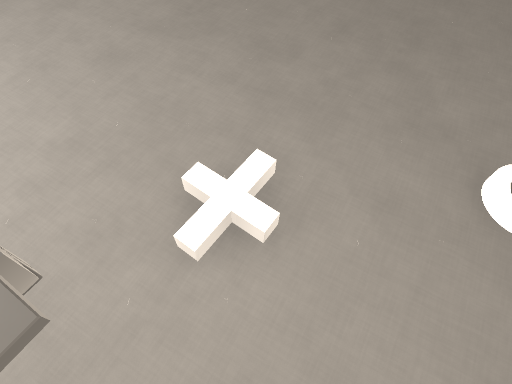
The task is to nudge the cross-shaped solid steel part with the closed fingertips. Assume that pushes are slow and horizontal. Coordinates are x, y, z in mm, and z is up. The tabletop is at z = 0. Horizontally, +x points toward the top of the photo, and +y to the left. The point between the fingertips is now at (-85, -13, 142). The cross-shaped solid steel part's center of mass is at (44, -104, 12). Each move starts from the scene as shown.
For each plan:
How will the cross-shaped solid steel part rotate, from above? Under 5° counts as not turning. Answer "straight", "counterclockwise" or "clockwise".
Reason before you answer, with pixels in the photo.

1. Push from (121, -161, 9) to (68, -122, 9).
Center of mass: (229, 200)
Path: (280, 147) to (247, 183)
Looking along the push, its line passes 1 mm left of the center of mass.
That leaves almost no lever to turn it.
Answer: straight

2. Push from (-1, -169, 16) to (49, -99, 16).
Center of mass: (229, 200)
Path: (294, 240) to (225, 195)
Looking along the push, its line passes 1 mm right of the center of mass.
That leaves almost no lever to turn it.
Answer: straight

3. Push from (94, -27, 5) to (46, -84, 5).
Center of mass: (229, 200)
Path: (164, 165) to (210, 203)
Looking along the push, its line passes 12 mm right of the center of mass.
Pushing on the right turns it counterclockwise.
Answer: counterclockwise

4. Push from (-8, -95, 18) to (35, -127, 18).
Center of mass: (229, 200)
Path: (217, 245) to (251, 205)
Looking along the push, its line passes 24 mm right of the center of mass.
Pushing on the right turns it counterclockwise.
Answer: counterclockwise

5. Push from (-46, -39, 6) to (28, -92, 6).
Center of mass: (229, 200)
Path: (152, 288) to (217, 217)
The line of the push goes through the center of mass.
That leaves almost no lever to turn it.
Answer: straight

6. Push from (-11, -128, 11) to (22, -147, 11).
Center of mass: (229, 200)
Path: (252, 250) to (271, 220)
Looking along the push, its line passes 48 mm right of the center of mass.
Pushing on the right turns it counterclockwise.
Answer: counterclockwise
